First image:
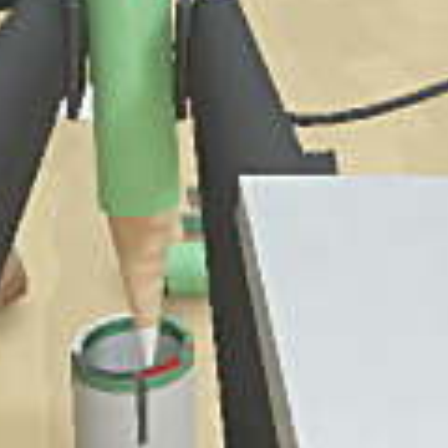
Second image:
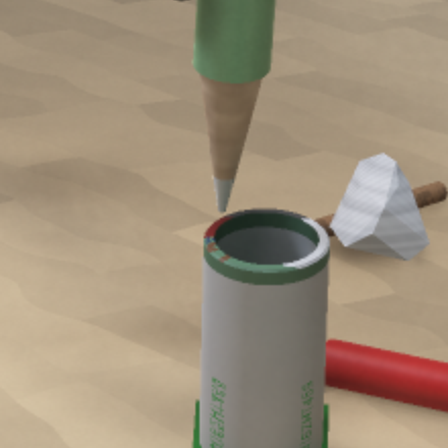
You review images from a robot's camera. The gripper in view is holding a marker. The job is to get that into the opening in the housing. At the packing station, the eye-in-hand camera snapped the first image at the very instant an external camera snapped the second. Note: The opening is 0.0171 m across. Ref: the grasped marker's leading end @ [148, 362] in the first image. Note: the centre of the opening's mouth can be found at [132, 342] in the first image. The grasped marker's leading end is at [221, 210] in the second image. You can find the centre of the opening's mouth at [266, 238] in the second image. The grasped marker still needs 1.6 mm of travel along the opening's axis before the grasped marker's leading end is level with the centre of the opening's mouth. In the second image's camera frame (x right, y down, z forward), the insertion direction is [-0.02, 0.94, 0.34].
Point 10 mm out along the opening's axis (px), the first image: [131, 287]
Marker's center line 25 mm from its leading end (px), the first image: [140, 211]
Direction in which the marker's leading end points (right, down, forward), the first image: [0.03, 0.99, 0.17]
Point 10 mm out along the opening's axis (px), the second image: [268, 183]
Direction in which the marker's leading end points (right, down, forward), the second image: [-0.06, 0.94, 0.35]
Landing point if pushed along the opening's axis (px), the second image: [221, 219]
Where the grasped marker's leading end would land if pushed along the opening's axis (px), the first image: [149, 372]

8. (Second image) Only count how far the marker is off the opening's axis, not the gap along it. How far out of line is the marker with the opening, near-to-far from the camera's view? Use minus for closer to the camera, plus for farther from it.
+6 mm

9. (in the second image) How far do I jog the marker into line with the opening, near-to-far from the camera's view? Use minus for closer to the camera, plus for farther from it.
-6 mm

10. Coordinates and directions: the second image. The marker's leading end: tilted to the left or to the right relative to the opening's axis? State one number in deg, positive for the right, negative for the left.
-2

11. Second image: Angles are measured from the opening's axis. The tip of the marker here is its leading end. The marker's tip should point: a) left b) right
b

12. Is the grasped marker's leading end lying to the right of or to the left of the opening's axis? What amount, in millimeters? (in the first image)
Right, 2 mm

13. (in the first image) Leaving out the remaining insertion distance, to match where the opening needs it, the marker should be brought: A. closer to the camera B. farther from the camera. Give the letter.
B

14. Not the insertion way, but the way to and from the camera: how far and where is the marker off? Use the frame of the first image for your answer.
9 mm too close to the camera
